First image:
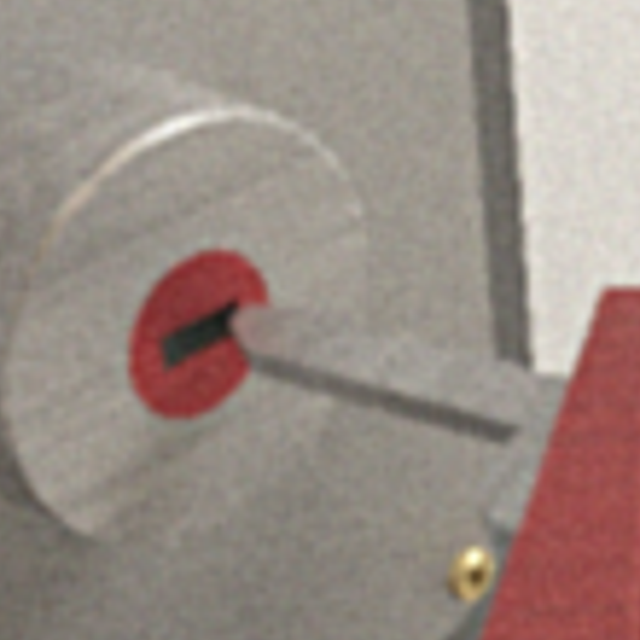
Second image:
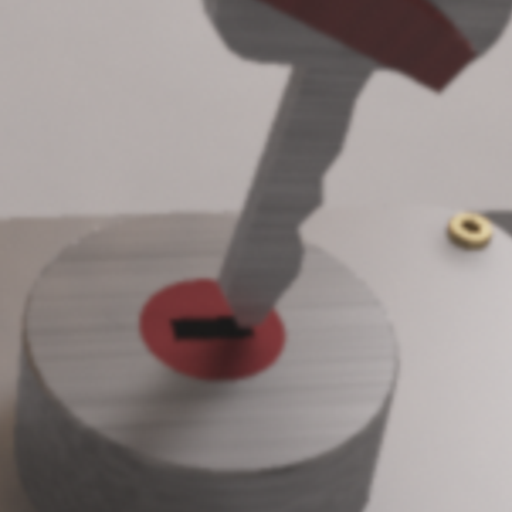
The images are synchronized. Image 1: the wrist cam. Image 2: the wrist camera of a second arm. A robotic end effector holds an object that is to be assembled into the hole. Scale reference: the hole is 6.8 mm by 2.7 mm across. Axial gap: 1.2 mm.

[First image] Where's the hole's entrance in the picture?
(200, 334)
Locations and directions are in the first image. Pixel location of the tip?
(242, 325)
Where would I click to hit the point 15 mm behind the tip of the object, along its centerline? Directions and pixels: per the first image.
(423, 375)
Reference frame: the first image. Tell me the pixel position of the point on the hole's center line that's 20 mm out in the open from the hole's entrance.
(412, 433)
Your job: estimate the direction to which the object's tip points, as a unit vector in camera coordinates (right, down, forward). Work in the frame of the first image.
[-0.89, -0.21, 0.40]
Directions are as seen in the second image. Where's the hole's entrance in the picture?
(212, 328)
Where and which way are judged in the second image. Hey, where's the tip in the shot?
(245, 317)
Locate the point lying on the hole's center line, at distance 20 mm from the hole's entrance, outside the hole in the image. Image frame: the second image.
(243, 130)
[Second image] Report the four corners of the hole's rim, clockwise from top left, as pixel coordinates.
(169, 318), (248, 315), (256, 338), (174, 342)
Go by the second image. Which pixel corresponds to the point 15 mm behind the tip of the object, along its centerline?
(299, 169)
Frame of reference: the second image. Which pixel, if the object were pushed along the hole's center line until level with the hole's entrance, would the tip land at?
(243, 328)
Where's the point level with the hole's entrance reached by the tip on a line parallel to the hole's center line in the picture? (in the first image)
(230, 320)
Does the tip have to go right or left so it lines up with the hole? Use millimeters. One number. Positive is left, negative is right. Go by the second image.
2.5
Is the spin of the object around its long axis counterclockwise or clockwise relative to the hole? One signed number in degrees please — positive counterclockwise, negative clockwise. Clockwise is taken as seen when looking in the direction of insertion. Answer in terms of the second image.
7.7
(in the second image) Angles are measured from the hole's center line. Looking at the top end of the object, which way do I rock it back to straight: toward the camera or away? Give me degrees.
Toward the camera, 4.3°
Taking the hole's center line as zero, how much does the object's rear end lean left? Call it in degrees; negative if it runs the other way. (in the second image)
-8.5
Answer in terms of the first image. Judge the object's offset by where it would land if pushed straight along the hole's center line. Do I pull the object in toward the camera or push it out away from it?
Pull it in toward the camera, 2.0 mm.
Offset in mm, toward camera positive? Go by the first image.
-2.0 mm
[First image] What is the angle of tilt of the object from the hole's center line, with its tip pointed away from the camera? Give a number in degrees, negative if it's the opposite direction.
-5.9
